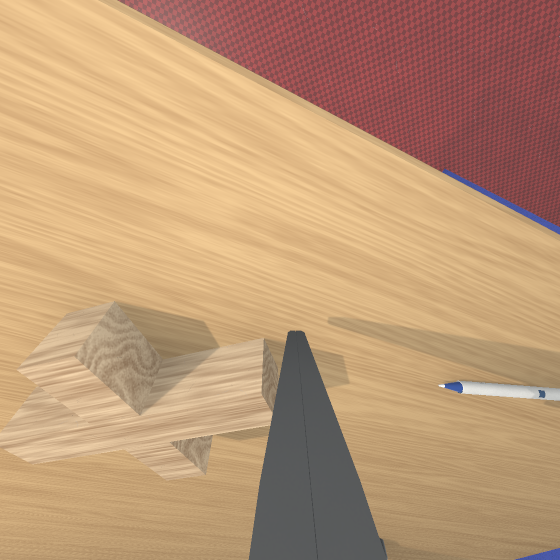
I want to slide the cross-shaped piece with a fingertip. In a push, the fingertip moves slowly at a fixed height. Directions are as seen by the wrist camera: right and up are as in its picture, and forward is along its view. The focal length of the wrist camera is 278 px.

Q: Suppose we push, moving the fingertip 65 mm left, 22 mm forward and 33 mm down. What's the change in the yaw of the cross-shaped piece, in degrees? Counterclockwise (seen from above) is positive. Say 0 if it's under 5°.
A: -9

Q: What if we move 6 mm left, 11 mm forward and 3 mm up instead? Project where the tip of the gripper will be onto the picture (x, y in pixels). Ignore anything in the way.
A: (282, 323)
